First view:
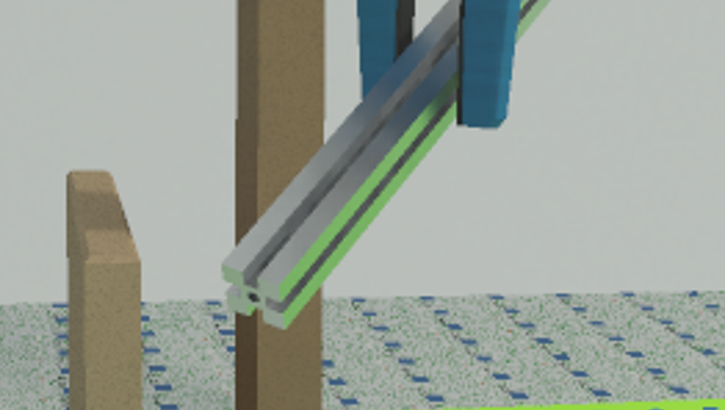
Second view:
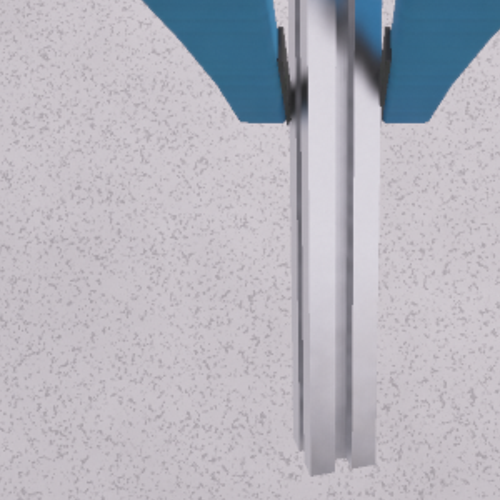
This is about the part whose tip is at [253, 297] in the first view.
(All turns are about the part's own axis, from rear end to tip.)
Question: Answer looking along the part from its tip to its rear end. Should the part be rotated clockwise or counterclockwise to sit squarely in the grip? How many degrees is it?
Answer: counterclockwise, 17°
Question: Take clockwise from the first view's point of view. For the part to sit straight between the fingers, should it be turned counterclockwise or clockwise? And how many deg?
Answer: counterclockwise, 17°
